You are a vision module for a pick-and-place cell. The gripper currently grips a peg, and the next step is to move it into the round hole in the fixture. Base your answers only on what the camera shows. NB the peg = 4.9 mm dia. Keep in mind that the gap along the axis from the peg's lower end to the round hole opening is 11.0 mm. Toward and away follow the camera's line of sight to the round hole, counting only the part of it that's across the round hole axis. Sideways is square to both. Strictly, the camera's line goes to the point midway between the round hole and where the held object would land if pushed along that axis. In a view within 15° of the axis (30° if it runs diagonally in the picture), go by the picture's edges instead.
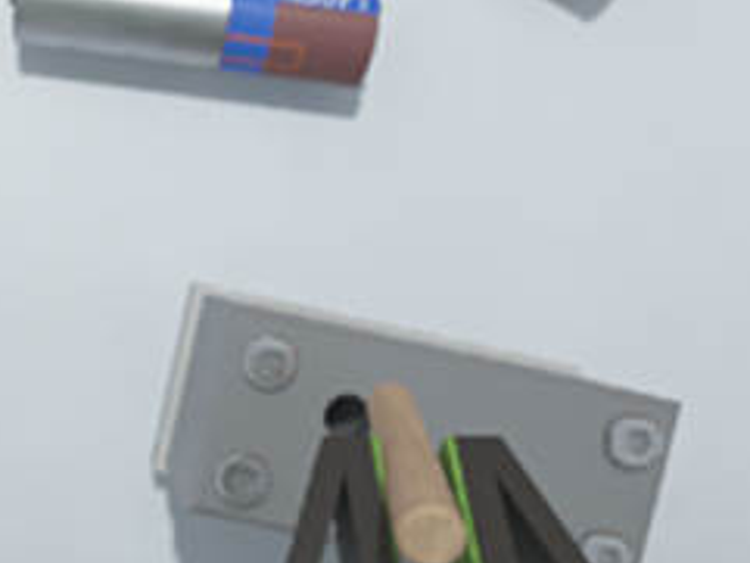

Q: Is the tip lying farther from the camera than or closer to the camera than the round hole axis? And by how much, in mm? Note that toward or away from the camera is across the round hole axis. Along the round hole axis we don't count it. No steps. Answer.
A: 0 mm

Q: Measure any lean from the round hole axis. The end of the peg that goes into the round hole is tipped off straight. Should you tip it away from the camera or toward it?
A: toward

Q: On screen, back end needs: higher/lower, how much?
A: Higher, 10.1°

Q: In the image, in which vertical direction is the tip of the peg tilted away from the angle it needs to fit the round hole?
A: Up
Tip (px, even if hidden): [390, 404]
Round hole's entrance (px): [347, 417]
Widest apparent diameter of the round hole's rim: 49 px
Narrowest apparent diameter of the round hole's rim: 47 px
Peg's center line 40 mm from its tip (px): [426, 523]
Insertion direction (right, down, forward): [0.00, -0.07, 1.00]
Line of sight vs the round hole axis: 15.2°
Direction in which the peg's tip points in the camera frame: [0.19, -0.16, 0.97]
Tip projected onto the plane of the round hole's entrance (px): [365, 391]
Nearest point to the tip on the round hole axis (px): [371, 432]
